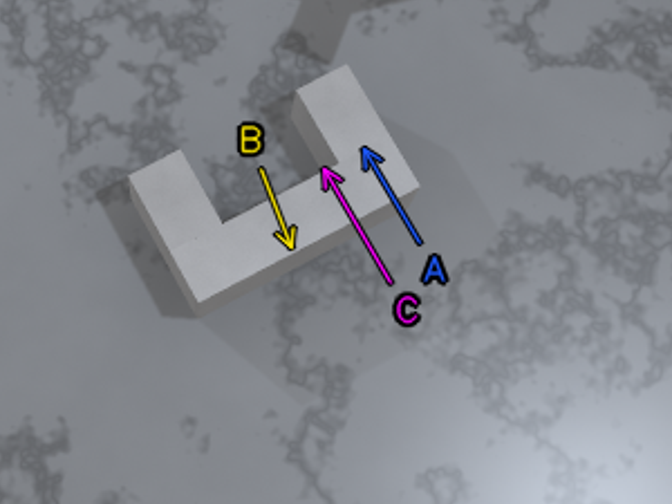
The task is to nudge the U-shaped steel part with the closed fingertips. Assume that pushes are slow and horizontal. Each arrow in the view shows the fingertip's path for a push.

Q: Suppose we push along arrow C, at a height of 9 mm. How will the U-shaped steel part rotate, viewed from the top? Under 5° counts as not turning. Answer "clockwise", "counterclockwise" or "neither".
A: counterclockwise
